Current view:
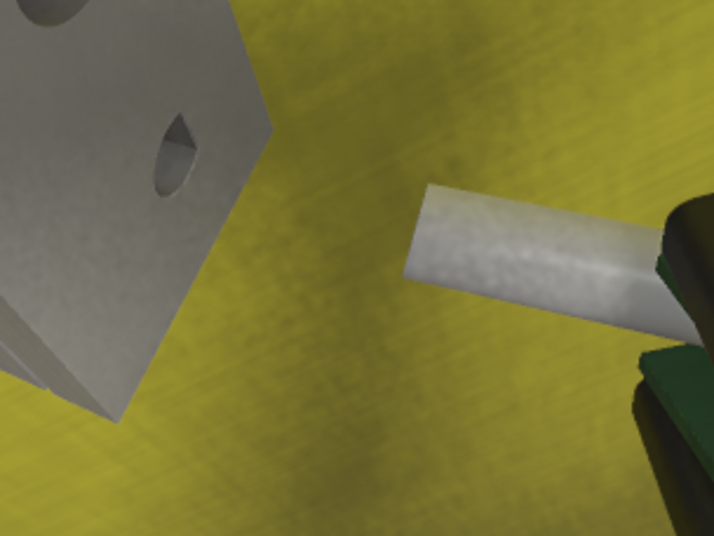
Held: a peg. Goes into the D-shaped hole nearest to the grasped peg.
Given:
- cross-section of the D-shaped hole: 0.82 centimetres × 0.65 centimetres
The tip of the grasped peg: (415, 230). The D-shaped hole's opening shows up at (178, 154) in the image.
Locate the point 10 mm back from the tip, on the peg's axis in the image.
(558, 260)
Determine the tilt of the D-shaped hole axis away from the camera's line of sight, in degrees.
66
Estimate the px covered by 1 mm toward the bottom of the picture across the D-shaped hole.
11.1
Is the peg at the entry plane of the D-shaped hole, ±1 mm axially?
No
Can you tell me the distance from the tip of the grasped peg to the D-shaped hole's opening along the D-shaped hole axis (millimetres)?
21.1
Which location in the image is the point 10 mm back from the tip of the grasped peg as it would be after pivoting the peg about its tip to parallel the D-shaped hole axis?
(554, 270)
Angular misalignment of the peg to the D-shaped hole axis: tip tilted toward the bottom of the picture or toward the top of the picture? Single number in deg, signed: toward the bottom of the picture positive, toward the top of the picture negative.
5
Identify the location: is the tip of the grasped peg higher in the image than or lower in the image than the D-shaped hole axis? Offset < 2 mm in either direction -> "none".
none
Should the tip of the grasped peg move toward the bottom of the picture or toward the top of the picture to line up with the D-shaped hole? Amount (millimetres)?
0.6 mm up
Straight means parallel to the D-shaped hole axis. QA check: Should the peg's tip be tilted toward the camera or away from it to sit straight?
The tip should be tilted 13° away from the camera.
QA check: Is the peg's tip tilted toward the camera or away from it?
The tip is tilted 13° toward the camera.
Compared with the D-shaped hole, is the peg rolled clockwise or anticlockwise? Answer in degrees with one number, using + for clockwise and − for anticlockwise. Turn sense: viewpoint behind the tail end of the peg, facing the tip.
18
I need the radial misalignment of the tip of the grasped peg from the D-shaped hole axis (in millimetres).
0.6
